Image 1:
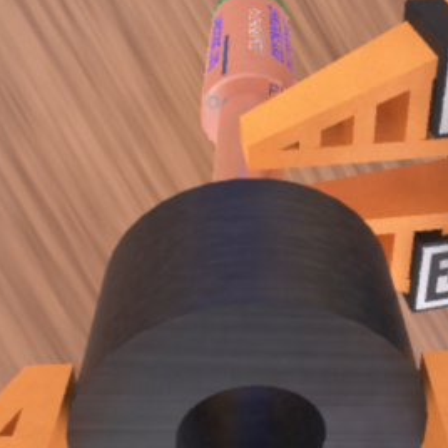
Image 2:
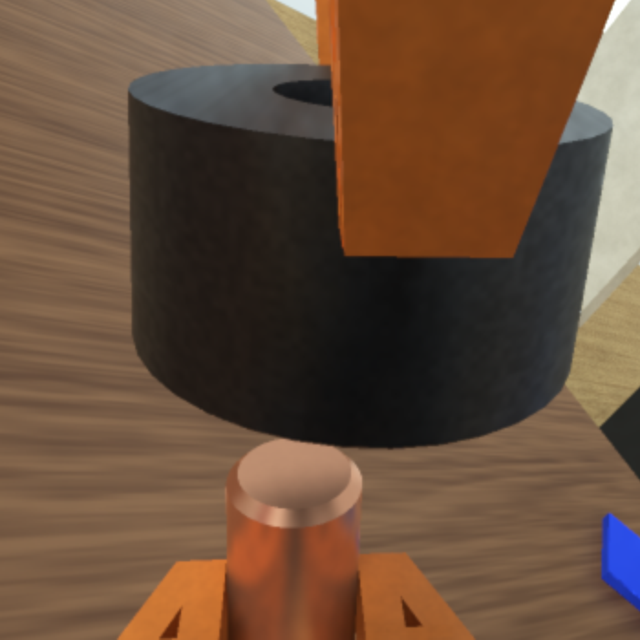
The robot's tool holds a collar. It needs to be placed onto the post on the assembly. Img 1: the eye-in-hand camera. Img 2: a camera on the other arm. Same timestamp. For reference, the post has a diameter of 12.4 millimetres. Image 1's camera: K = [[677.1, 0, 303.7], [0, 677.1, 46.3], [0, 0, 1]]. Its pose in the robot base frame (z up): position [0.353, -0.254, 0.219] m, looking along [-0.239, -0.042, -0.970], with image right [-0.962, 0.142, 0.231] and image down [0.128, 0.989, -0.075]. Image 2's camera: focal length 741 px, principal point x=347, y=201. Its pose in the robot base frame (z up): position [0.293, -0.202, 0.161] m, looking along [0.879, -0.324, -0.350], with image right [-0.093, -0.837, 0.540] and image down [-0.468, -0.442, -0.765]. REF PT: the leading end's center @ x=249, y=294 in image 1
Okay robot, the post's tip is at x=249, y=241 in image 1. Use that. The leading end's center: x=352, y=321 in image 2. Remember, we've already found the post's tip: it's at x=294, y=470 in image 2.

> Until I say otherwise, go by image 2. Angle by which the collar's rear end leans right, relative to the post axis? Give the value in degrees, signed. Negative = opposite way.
2
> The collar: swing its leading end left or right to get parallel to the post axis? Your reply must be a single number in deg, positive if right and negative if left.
2
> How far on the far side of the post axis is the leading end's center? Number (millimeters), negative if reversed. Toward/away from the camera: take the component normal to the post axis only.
0.2
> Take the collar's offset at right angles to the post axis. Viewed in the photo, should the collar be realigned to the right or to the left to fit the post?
Left
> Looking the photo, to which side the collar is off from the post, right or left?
Right
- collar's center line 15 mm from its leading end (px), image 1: x=250, y=398
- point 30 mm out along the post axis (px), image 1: x=248, y=431
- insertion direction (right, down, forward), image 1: [-0.07, -0.44, 0.89]
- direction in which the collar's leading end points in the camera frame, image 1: [-0.09, -0.41, 0.91]
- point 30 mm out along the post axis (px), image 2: x=300, y=147
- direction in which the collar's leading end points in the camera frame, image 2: [-0.07, 0.96, 0.29]
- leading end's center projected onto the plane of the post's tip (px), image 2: x=346, y=470
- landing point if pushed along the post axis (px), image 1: x=249, y=217
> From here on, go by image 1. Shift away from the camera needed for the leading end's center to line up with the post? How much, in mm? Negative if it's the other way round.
4.7
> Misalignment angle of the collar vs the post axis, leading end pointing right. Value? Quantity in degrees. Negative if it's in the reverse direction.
-1
